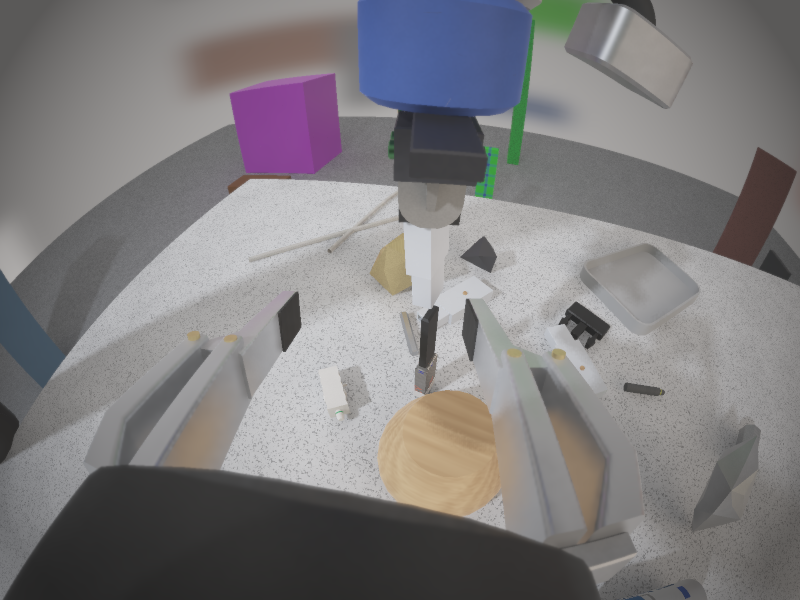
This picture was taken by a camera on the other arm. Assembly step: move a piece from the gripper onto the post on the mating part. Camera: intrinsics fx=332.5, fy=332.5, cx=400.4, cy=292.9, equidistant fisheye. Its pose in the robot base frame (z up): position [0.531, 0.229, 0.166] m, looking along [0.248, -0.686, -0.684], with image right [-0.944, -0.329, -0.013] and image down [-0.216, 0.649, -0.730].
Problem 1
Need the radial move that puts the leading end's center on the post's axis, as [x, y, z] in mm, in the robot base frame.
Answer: [-0.7, -3.6, 0.0]
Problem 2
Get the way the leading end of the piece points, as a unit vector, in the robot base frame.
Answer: [-0.07, 0.08, -0.99]
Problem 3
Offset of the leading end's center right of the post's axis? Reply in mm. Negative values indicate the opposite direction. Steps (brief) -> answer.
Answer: Leading end at (428, 296), post at (430, 311)
Gap along the axis ≈ 14.5 mm
Pushed straight on, it lands at (427, 316)
Its miss has a component of 2.9 px left
Scale that way ≈ 1.94 px/mm
Offset = 2.9 / 1.94 = 1.5 mm
Answer: -1.5
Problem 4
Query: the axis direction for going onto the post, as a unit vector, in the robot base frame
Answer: [0.00, 0.00, -1.00]
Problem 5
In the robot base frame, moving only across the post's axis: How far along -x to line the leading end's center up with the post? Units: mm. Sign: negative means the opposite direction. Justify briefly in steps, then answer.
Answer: Move right ≈ 1.5 mm, along [-0.97, -0.22, 0.00]
Move farther from the camera ≈ 3.4 mm, along [0.22, -0.97, 0.00]
x: 1.5 × -0.97 + 3.4 × 0.22 = -0.7 mm
Answer: 0.7
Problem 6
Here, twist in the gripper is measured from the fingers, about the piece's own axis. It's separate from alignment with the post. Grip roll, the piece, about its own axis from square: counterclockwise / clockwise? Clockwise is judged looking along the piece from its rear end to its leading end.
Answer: Clockwise
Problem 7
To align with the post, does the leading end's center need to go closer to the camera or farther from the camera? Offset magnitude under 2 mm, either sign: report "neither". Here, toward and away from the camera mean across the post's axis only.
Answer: Farther
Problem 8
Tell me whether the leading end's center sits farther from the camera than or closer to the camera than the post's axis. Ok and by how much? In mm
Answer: Closer, 3.4 mm
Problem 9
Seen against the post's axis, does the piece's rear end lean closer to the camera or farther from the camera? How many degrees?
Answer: Farther, 5°
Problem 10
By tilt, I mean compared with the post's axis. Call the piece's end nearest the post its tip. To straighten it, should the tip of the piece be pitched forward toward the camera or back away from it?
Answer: The tip should be pitched back away from the camera.
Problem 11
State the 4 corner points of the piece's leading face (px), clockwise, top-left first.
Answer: (426, 283), (443, 287), (431, 309), (412, 305)
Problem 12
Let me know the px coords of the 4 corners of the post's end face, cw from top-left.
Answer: (432, 304), (436, 306), (427, 319), (424, 317)
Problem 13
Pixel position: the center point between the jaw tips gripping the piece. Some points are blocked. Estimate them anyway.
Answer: (428, 204)
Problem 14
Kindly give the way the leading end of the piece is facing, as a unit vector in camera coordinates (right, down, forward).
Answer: [0.05, 0.79, 0.61]
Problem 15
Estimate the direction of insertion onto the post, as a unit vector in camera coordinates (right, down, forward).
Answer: [0.01, 0.73, 0.68]
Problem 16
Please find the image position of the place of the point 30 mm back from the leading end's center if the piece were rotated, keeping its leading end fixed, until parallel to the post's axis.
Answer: (431, 244)
